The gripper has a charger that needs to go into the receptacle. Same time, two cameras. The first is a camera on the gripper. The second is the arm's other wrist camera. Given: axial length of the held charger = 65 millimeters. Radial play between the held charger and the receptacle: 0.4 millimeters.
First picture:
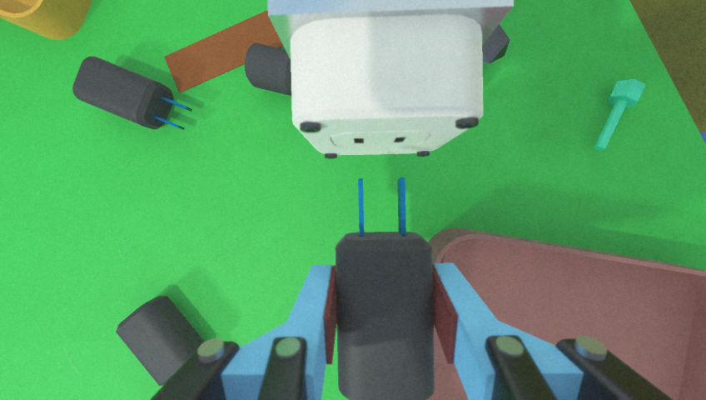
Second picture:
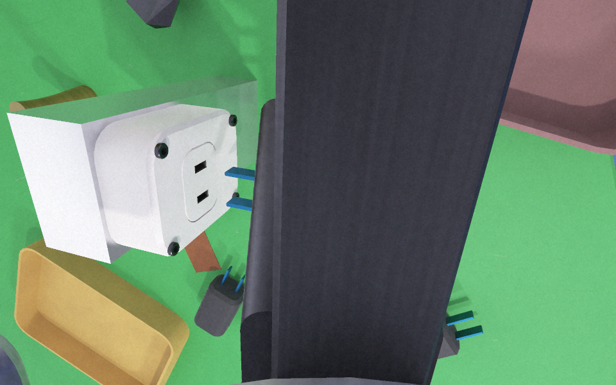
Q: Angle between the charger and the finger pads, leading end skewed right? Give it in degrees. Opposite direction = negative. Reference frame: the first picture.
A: 0

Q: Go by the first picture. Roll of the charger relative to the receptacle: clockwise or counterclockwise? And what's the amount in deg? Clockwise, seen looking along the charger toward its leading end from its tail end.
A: 0 degrees

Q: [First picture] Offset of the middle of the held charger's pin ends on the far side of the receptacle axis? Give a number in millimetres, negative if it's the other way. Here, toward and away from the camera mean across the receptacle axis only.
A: 0

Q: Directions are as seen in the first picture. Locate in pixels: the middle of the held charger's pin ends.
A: [380, 178]

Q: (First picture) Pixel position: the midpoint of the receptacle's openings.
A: [379, 140]

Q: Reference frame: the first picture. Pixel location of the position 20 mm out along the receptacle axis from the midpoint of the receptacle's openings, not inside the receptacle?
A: [380, 204]

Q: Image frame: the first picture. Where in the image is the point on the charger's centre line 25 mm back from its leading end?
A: [382, 258]

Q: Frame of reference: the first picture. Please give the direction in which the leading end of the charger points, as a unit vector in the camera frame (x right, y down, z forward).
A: [-0.02, -1.00, -0.01]

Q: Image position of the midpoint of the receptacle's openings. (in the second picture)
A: [201, 181]

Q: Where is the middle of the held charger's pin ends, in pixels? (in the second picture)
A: [229, 186]

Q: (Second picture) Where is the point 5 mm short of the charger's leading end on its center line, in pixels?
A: [240, 188]

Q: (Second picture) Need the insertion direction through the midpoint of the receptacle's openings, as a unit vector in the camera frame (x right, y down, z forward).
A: [-0.96, -0.17, 0.24]

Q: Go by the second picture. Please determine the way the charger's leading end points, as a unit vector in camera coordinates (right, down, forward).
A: [-0.96, -0.17, 0.24]

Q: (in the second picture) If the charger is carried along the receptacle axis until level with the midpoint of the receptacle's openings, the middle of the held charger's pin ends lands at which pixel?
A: [201, 181]

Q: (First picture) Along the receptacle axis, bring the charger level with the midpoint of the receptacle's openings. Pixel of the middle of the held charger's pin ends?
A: [380, 140]
